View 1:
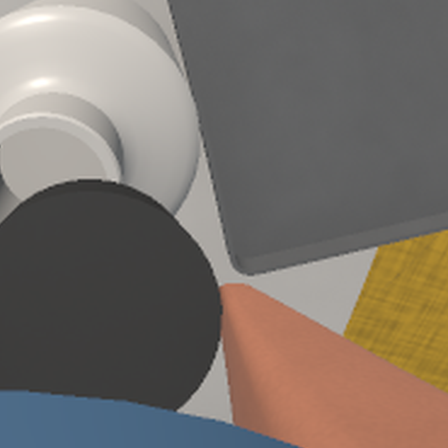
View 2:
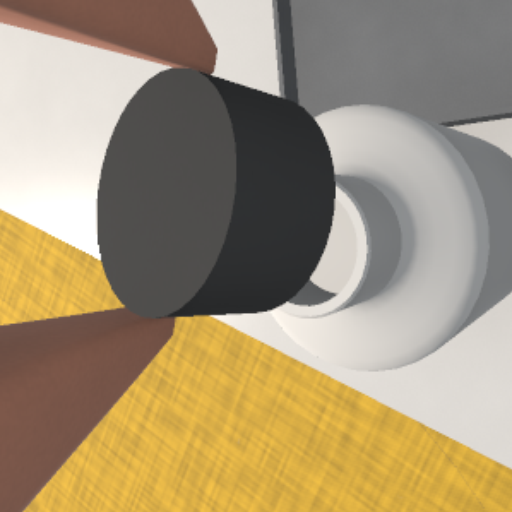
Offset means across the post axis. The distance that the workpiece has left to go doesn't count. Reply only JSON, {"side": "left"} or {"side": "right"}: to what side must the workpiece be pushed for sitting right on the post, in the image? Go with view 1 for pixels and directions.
{"side": "left"}
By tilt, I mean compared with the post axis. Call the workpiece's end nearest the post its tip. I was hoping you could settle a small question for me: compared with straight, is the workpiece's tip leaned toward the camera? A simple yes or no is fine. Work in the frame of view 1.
No
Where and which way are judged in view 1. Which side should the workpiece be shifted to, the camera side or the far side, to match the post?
The camera side, 3.8 mm.
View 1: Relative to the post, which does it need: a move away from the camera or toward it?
toward
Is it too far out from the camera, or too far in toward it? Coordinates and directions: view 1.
Too far out from the camera, 3.8 mm.
